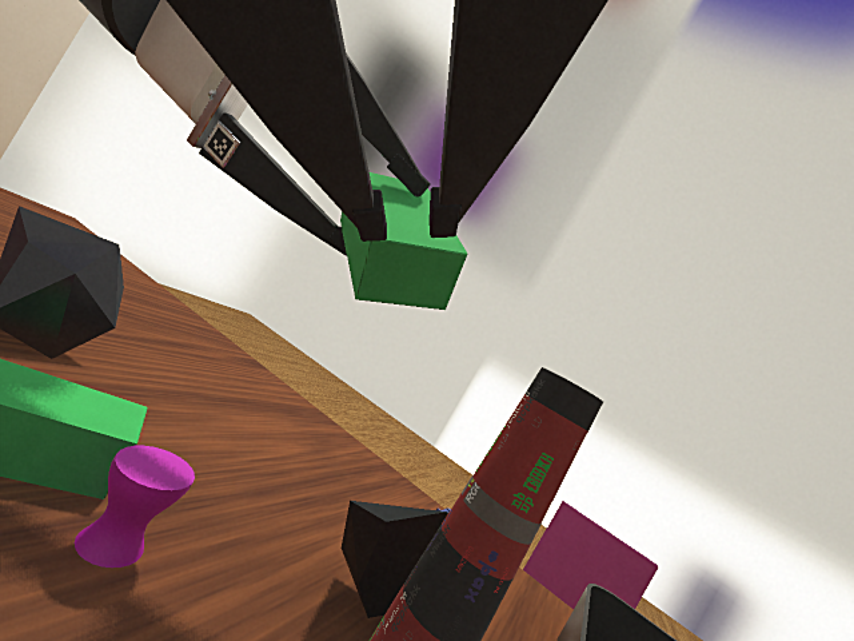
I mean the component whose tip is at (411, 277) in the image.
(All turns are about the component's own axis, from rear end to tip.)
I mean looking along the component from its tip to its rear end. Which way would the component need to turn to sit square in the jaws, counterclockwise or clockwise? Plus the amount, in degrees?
clockwise, 25°

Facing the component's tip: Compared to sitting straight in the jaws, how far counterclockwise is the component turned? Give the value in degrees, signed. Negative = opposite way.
25

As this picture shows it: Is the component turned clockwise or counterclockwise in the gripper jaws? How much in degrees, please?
counterclockwise, 25°
